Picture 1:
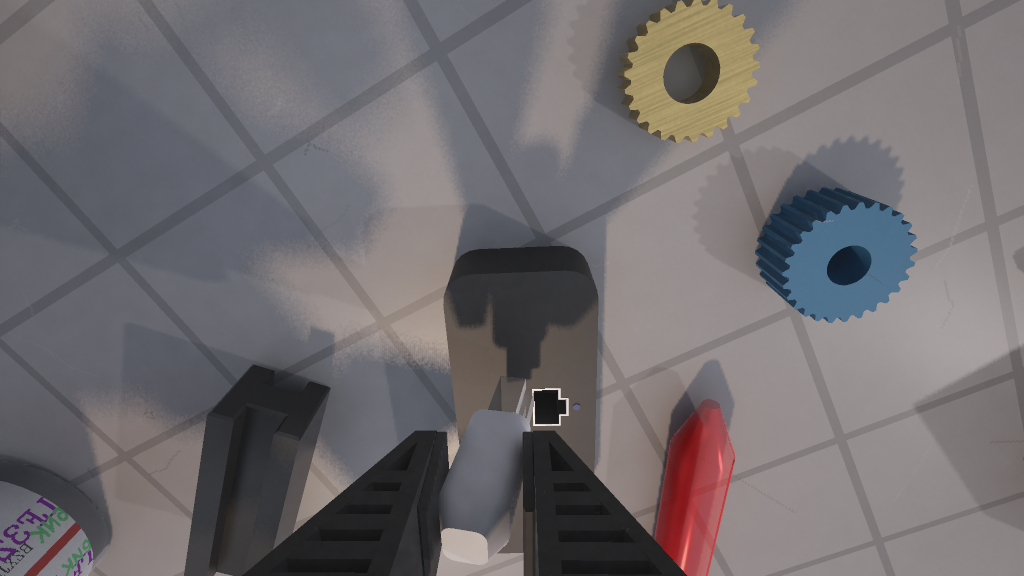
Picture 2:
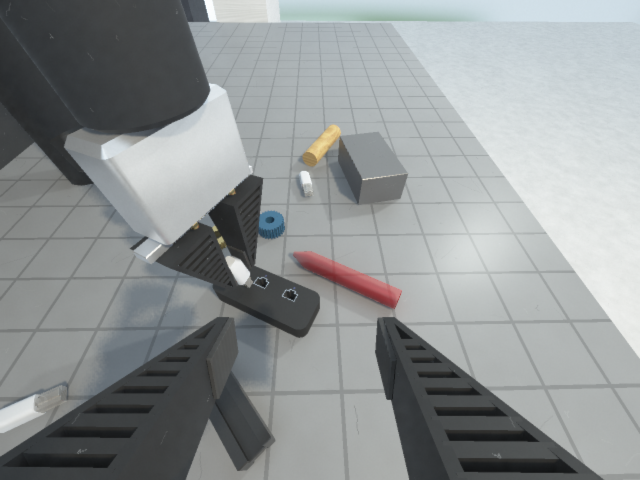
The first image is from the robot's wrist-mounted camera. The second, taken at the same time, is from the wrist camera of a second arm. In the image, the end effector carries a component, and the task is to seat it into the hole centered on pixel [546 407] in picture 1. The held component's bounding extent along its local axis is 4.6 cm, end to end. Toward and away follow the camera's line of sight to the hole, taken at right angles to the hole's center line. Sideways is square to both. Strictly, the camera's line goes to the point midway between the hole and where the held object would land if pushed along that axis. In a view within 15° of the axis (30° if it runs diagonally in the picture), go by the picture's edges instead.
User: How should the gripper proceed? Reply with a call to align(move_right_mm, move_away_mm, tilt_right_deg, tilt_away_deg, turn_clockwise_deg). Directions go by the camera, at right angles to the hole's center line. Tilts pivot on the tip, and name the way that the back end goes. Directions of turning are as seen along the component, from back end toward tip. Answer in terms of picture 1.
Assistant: align(8.9, 9.5, 11, -1, -2)
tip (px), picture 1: [513, 394]
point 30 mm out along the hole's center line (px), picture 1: [553, 489]
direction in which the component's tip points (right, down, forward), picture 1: [0.20, -0.41, 0.89]
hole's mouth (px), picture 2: [261, 282]
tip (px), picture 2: [246, 282]
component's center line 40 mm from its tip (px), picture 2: [231, 264]
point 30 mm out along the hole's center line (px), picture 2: [255, 265]
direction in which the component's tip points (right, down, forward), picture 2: [0.06, 0.50, 0.87]
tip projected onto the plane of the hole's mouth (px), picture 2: [247, 286]
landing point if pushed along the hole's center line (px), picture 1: [514, 380]
